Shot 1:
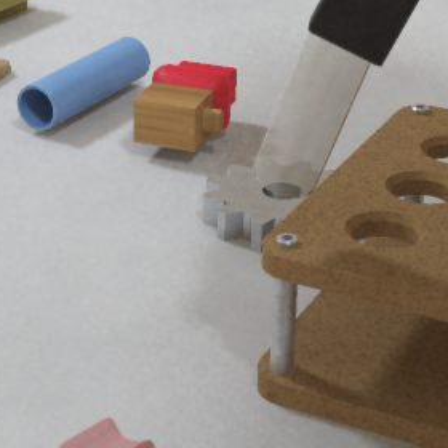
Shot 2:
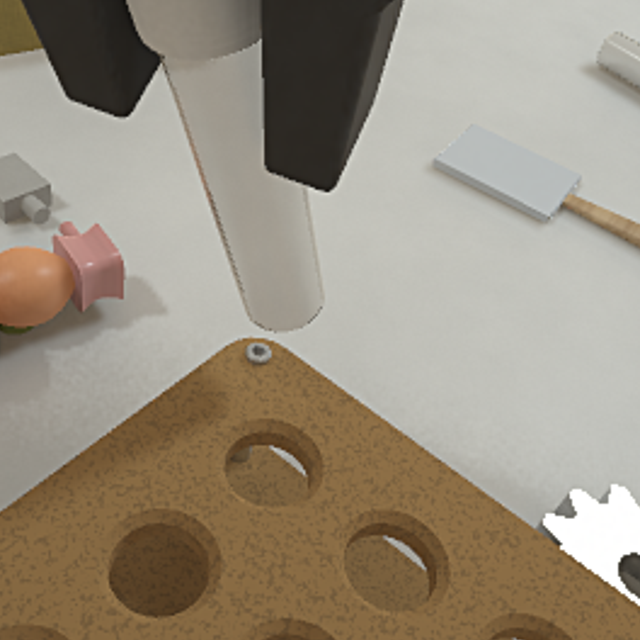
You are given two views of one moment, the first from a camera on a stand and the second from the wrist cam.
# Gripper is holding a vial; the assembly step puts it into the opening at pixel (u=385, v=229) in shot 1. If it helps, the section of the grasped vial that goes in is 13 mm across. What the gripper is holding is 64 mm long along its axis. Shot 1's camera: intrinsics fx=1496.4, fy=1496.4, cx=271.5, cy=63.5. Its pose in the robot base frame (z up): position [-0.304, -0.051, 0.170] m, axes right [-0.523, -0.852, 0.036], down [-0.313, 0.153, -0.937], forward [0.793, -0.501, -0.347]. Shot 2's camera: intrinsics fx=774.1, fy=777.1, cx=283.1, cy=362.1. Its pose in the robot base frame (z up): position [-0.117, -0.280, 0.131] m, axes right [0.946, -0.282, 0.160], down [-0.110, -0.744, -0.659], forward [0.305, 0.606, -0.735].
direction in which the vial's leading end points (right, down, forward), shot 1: [-0.31, 0.78, 0.53]

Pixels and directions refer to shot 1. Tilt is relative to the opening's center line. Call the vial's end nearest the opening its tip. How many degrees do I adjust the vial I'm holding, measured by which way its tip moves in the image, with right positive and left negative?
17°
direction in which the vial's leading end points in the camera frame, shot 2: [0.14, 0.49, 0.86]

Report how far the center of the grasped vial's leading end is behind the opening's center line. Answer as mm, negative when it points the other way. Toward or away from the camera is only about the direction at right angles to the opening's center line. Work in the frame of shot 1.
-6.9

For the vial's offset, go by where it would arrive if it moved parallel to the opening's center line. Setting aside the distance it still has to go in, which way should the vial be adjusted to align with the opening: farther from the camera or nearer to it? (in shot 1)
Farther
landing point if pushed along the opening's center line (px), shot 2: (272, 355)
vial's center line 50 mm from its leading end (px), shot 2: (217, 30)

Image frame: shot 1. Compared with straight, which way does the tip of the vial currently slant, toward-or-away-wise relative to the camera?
Away from the camera

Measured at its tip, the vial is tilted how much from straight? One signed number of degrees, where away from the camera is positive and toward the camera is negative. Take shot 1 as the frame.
+13°
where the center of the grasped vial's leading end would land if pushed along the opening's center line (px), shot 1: (281, 238)
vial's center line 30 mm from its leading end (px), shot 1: (334, 58)
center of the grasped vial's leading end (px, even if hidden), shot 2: (284, 300)
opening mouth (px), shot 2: (270, 462)
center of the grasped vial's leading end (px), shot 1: (283, 178)
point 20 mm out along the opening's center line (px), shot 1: (391, 138)

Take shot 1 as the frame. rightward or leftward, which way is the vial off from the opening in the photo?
leftward
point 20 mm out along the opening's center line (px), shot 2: (292, 377)

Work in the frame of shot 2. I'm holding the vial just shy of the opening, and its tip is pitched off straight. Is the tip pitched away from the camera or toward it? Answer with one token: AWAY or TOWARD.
AWAY

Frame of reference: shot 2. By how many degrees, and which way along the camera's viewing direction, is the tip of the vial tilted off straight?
16° away from the camera
